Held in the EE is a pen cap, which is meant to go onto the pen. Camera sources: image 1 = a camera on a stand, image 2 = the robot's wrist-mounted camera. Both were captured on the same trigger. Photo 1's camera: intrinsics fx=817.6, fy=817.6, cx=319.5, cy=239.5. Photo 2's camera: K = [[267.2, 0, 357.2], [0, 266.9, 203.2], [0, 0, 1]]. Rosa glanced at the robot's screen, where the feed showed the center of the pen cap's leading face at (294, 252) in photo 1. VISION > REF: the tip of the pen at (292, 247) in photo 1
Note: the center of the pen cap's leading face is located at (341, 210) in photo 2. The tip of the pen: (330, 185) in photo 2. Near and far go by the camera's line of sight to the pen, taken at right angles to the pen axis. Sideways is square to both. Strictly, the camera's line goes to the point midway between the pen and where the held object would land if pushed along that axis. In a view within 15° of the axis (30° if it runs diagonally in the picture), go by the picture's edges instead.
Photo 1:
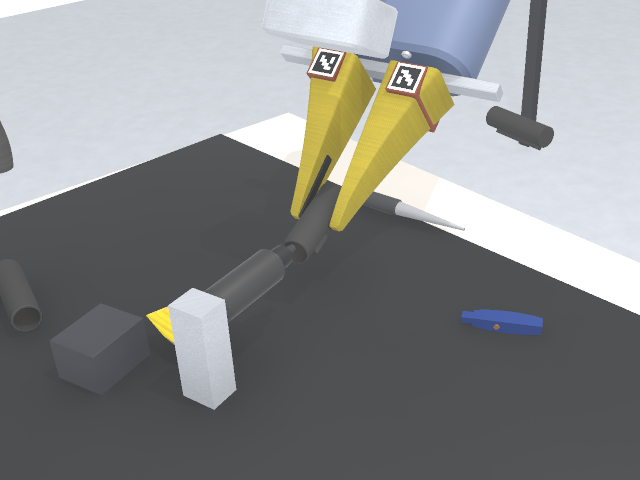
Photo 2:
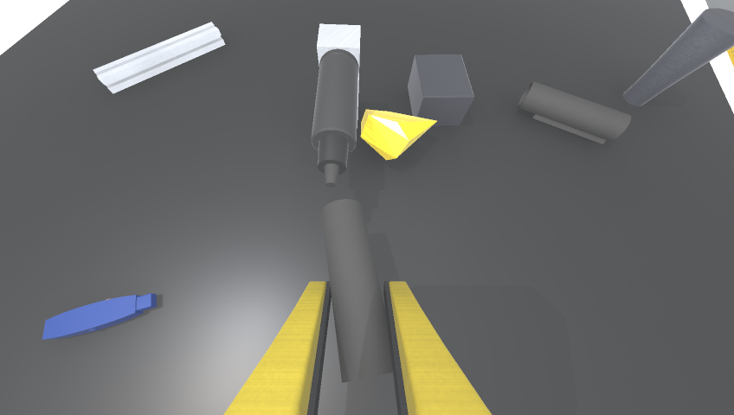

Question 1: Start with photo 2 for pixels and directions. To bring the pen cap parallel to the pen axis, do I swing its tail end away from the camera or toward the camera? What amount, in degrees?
away, 9°
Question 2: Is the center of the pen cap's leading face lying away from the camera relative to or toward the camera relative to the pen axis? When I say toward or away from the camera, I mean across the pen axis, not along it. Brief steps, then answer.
Photo 2: leading end at (341, 210), pen at (330, 185)
Photo 1: leading end at (294, 252), pen at (292, 247)
Let g be the gap along the axis, d the offset away from photo 2's camera, and s the offset to the right in photo 2
s ≈ 4.4 mm
In photo 2 it looks 8.6 mm out along the axis: 0.88 g + 0.48 d - 0.01 s = 8.6
In photo 1 it looks -0.7 mm out along the axis: 0.73 g - 0.44 d - 0.52 s = -0.7
Solving: g = 6.2 mm, d = 6.7 mm
Answer: away
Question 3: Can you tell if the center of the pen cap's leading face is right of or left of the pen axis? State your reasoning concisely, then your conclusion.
Leading end at (341, 210), pen at (330, 185)
Gap along the axis ≈ 6.2 mm
Pushed straight on, it lands at (342, 194)
Its miss has a component of 12.5 px right
Scale that way ≈ 2.85 px/mm
Offset = 12.5 / 2.85 = 4.4 mm
Answer: right
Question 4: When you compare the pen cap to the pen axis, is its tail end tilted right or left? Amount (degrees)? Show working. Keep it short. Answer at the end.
Leading end at (341, 210)
50 mm back along its center line: (370, 375)
If it were straight, that would be at (333, 376)
The difference has a component of 34.2 px right
At about 3.77 px/mm, that's 34.2 / 3.77 = 9.1 mm
Its tail end leans asin(9.1 / 50) = 10° that way, so its leading end points left
Answer: right, 10°
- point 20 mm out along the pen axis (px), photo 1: (316, 229)
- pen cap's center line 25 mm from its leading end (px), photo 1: (314, 222)
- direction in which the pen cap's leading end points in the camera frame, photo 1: [-0.38, 0.59, -0.71]
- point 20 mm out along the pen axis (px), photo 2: (326, 241)
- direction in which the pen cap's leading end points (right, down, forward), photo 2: [-0.18, -0.83, 0.53]
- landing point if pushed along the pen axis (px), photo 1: (287, 258)
